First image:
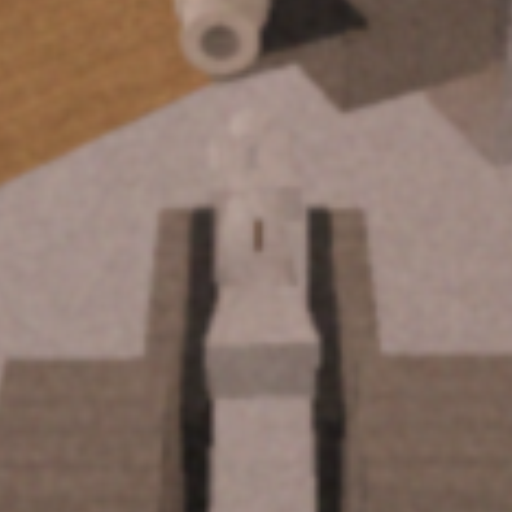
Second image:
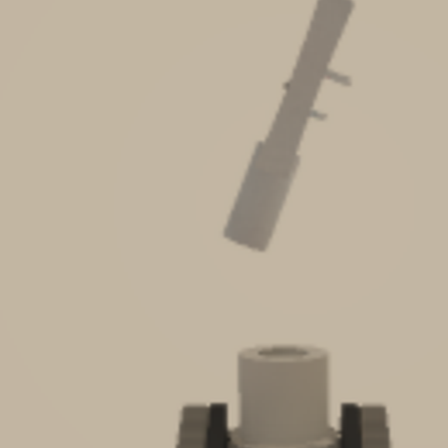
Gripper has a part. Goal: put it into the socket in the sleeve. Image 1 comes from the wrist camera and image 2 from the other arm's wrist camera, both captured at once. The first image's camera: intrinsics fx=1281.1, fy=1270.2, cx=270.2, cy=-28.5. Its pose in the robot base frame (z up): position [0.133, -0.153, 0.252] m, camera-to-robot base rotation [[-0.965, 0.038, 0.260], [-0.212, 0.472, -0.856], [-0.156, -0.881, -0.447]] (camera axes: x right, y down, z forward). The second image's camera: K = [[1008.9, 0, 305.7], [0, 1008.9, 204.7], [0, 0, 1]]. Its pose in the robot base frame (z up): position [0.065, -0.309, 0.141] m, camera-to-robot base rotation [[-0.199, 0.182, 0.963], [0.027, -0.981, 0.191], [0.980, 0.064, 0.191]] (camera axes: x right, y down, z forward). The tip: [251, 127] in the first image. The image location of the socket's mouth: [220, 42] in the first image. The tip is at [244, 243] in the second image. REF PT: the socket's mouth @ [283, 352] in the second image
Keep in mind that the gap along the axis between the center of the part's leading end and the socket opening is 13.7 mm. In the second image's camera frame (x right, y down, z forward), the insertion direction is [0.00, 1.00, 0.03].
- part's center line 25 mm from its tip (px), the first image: [254, 189]
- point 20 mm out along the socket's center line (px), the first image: [216, 128]
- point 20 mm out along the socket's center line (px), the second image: [283, 189]
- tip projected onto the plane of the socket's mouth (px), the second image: [244, 359]
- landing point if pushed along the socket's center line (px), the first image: [251, 68]
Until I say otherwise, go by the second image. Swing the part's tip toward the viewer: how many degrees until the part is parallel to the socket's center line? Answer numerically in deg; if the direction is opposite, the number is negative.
1
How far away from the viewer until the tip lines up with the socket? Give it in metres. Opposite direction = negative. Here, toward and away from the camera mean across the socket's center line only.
0.0044
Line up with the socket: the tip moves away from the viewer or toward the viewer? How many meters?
0.0044 m away
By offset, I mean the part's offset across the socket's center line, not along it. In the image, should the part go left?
No
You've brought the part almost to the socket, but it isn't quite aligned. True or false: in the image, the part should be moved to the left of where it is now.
False
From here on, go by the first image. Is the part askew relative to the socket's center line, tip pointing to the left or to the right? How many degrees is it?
0 degrees
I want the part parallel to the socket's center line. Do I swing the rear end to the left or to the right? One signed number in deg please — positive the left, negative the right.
0
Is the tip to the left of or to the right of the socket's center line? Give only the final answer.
right
